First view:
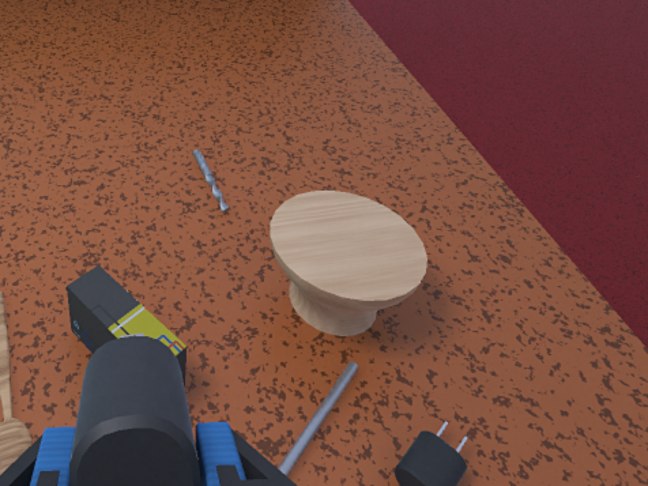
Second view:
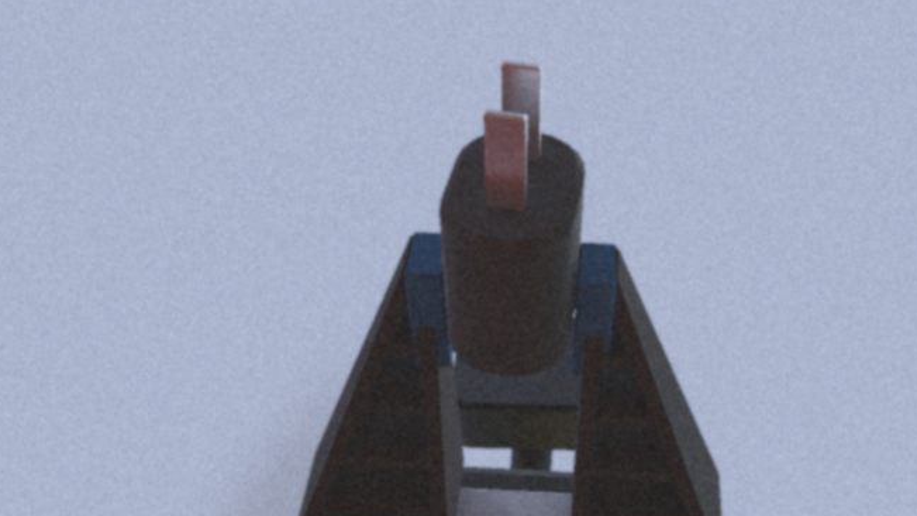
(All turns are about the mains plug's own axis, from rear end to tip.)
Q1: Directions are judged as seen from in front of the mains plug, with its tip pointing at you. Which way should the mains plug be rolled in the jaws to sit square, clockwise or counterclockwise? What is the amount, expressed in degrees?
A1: 6 deg counterclockwise
